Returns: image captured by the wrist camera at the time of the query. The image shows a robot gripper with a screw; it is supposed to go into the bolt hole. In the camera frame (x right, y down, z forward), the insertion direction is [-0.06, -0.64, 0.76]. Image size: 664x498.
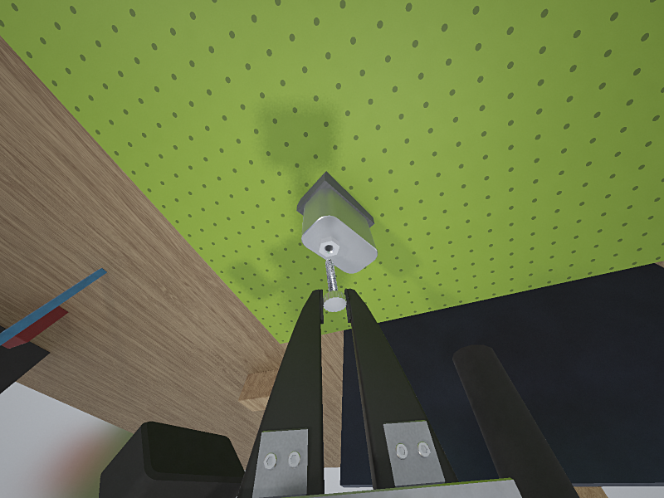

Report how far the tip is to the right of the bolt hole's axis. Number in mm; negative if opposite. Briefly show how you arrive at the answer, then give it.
Tip at [329, 261], bolt hole at [329, 249]
Gap along the axis ≈ 15.9 mm
Pushed straight in, it lands at [328, 247]
Its miss has a component of 0.8 px to the left
Scale that way ≈ 1.26 px/mm
Offset = 0.8 / 1.26 = 0.6 mm
Answer: -0.6
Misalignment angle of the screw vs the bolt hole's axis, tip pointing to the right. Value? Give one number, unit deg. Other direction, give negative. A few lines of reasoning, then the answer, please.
Tip at [329, 261]
30 mm back along its center line: [333, 293]
If it were straight, that would be at [331, 294]
The difference has a component of 2.1 px to the right
At about 1.59 px/mm, that's 2.1 / 1.59 = 1.3 mm
Its rear end leans asin(1.3 / 30) = 2° that way, so its tip points to the left
Answer: -2
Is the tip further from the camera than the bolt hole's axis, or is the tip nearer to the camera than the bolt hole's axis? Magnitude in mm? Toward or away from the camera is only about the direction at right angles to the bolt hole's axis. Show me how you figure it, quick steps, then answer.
Tip at [329, 261], bolt hole at [329, 249]
Gap along the axis ≈ 15.9 mm
Pushed straight in, it lands at [328, 247]
Its miss has a component of 1.5 px nearer to the camera
Scale that way ≈ 0.96 px/mm
Offset = 1.5 / 0.96 = 1.6 mm
Answer: nearer, 1.6 mm
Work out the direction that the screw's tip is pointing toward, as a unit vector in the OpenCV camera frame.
[-0.10, -0.63, 0.77]
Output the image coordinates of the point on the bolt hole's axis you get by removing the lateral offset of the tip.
[330, 263]
